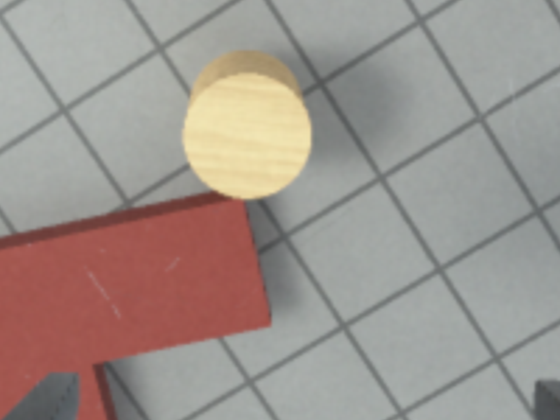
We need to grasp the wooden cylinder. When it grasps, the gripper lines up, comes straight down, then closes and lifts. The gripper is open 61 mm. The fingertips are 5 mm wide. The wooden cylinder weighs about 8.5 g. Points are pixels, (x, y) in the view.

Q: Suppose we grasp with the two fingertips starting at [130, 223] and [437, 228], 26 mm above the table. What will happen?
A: The fingers miss it, and close on air.
